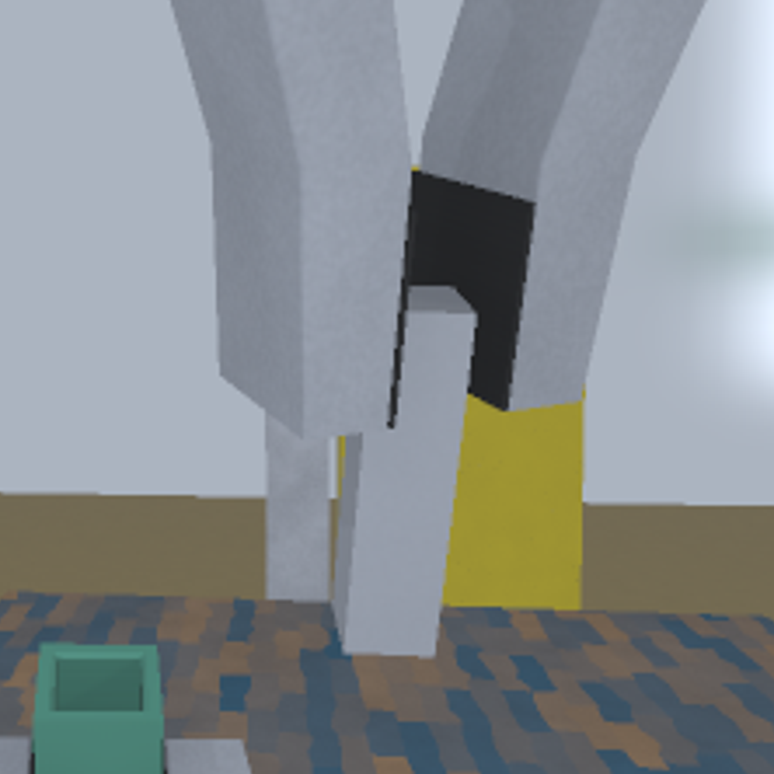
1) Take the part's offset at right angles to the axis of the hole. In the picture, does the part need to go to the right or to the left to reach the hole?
It needs to go to the left.

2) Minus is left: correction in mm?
-30.8 mm

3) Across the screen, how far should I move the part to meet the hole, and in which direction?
30.8 mm to the left

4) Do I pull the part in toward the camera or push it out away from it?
Pull it in toward the camera, 5.2 mm.

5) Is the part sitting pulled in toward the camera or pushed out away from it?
Pushed out away from the camera, 5.2 mm.

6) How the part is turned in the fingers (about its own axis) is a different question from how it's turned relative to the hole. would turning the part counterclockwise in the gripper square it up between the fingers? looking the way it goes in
yes

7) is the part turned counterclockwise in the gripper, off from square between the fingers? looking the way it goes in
no

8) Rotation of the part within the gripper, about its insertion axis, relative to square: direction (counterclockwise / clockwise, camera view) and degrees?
clockwise, 23°
